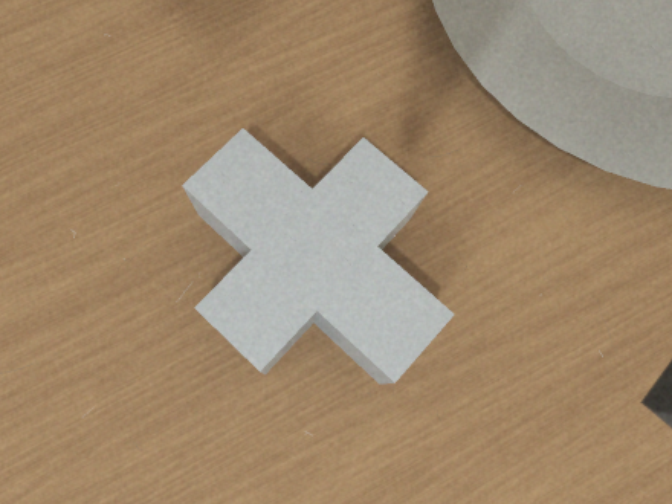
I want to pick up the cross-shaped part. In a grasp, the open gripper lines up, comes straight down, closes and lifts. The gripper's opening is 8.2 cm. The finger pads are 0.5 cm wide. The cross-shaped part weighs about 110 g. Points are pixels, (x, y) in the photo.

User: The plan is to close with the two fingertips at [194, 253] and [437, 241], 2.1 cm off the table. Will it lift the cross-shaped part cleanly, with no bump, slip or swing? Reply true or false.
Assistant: true
